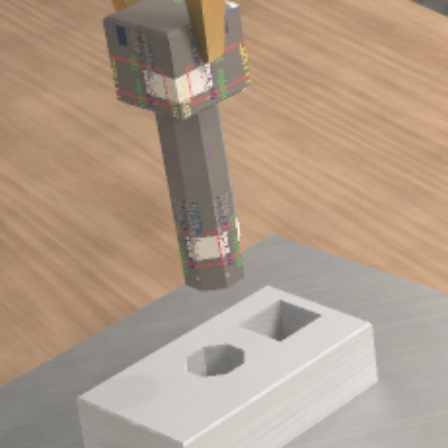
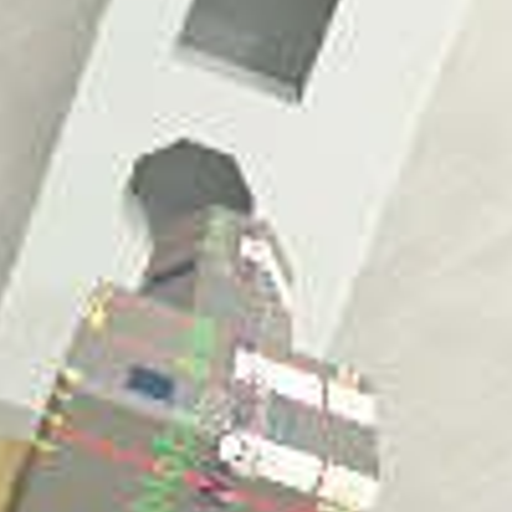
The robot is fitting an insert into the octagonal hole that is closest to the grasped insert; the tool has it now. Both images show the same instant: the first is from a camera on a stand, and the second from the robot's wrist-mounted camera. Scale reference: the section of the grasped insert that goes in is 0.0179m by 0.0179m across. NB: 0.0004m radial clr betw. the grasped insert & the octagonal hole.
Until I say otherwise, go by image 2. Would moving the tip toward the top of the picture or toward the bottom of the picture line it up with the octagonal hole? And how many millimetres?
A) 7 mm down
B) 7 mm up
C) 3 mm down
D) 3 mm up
D
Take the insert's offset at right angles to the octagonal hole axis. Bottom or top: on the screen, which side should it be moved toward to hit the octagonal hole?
top
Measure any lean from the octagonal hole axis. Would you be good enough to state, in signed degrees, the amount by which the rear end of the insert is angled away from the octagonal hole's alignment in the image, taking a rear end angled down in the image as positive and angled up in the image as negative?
+1.9°
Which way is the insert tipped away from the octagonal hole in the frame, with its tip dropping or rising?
rising
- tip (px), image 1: [215, 275]
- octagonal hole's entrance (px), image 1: [214, 360]
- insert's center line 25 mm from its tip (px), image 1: [203, 204]
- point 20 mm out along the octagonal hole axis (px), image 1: [206, 305]
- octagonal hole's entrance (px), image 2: [186, 205]
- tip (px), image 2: [217, 276]
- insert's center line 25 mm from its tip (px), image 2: [206, 335]
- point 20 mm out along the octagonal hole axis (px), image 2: [178, 235]
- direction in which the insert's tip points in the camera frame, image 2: [-0.02, -0.26, 0.96]
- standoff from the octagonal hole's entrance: 33 mm
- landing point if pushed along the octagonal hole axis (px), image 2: [227, 222]
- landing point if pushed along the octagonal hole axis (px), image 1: [228, 366]
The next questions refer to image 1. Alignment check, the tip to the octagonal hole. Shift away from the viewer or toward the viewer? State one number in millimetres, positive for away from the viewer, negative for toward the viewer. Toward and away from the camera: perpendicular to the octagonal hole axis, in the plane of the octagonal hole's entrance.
5
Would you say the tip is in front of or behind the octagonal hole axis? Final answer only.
in front
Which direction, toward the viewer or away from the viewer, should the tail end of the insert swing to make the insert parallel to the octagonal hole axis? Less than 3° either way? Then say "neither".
neither
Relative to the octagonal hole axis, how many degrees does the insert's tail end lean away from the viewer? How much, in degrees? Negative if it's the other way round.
-1.4
